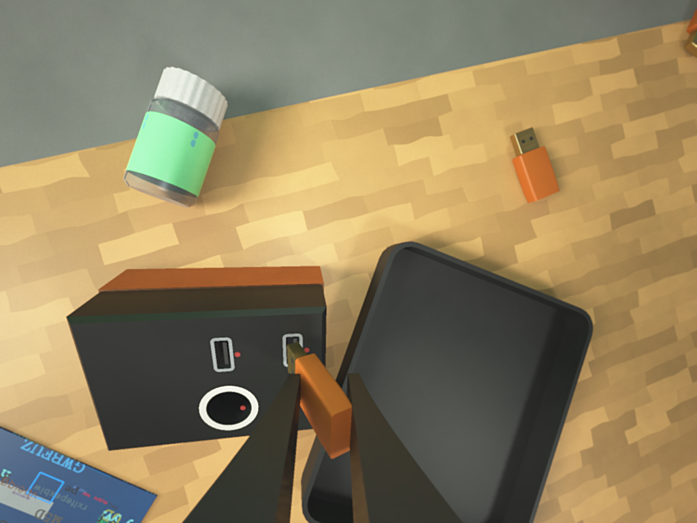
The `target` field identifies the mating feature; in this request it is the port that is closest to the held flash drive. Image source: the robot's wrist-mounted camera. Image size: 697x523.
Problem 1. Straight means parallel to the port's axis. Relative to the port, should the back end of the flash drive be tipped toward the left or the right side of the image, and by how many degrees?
Toward the left side, 20.6 degrees
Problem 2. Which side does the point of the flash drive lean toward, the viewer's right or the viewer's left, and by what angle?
The viewer's left, 20.6°
